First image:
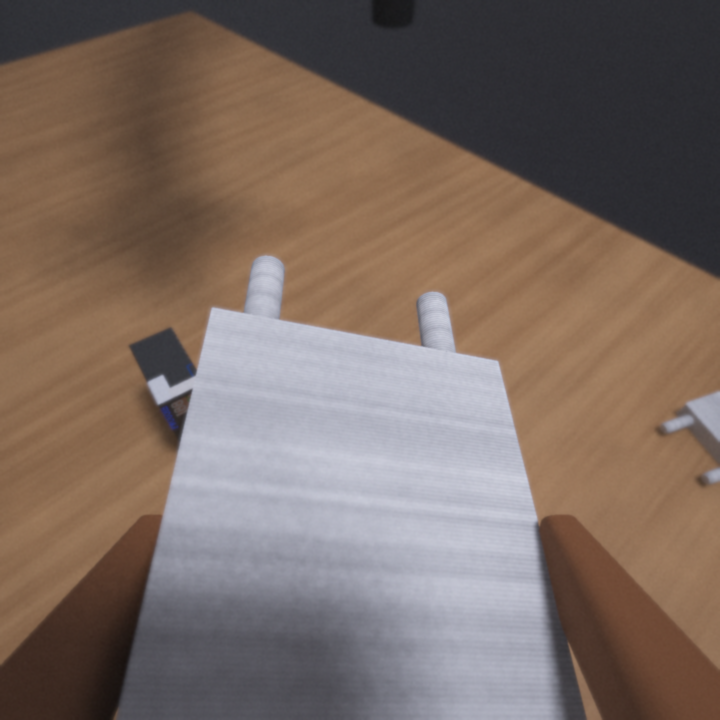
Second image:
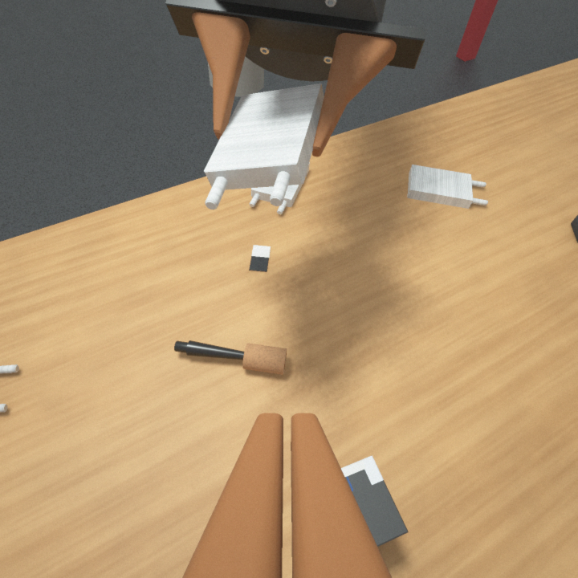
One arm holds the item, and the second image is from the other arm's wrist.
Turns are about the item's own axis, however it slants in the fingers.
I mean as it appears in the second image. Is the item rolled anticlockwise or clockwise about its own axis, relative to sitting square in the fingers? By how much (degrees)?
Anticlockwise, 17°
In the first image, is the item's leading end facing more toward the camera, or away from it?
Away
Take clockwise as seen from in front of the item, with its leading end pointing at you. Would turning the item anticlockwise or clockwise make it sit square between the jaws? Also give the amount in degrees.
Clockwise, 17°
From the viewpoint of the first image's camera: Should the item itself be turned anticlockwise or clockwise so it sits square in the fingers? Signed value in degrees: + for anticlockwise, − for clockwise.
+17
